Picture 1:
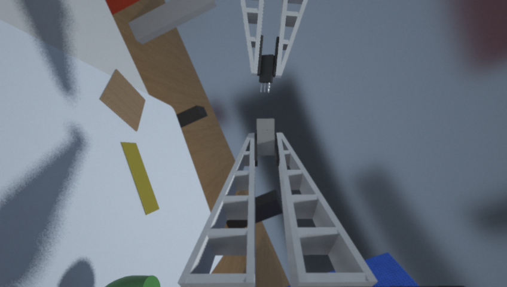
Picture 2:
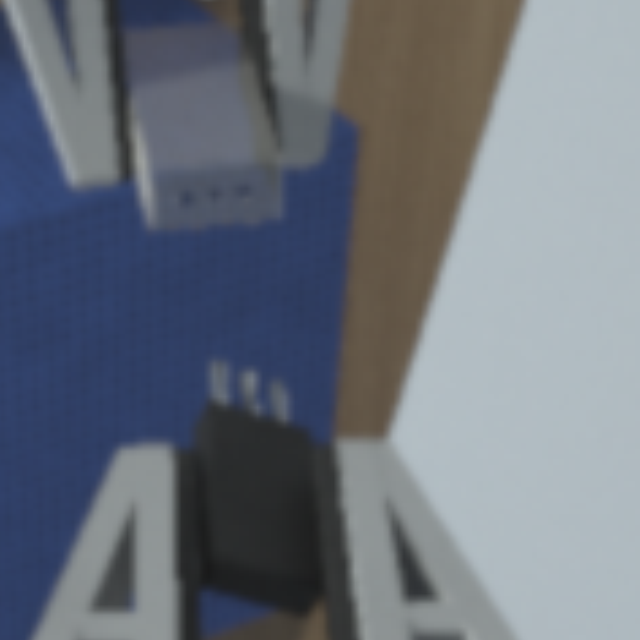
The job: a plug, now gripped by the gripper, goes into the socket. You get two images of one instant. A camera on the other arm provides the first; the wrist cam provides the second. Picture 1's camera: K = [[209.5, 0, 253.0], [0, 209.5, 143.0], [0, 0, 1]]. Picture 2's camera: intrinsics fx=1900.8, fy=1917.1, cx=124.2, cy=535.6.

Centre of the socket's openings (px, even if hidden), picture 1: (265, 118)
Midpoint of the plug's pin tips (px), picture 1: (264, 92)
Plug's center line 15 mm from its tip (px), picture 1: (266, 69)
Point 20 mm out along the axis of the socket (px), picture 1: (264, 88)
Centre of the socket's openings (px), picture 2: (215, 196)
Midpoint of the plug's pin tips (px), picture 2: (247, 376)
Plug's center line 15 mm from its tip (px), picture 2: (256, 500)
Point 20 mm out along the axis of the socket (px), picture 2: (252, 337)
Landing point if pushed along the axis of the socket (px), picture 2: (214, 246)
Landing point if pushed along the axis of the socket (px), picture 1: (265, 119)
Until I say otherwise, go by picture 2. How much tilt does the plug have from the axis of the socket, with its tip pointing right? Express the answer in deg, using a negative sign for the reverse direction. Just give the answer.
6
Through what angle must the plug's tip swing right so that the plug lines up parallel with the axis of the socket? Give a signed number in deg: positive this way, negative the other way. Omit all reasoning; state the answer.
-6
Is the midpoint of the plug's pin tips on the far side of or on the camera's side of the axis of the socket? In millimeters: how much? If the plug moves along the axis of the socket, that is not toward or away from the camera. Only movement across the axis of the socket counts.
5 mm to the far side
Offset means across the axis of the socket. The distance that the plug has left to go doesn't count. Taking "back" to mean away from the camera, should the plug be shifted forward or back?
forward
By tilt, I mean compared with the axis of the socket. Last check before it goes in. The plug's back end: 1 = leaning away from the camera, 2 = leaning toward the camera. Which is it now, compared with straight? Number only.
2
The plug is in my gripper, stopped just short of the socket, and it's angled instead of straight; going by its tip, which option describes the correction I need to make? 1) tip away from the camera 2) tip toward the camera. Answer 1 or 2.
2
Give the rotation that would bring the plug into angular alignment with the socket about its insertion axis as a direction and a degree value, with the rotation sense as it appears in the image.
anticlockwise 24 deg
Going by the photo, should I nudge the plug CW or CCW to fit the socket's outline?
Nudge it 24° CCW.
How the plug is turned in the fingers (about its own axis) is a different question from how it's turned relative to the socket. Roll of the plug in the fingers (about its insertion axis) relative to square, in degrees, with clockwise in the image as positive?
24°
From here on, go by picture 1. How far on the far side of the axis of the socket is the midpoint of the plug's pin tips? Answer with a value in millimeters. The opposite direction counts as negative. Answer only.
5
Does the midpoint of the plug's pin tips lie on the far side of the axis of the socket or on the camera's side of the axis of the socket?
Far side
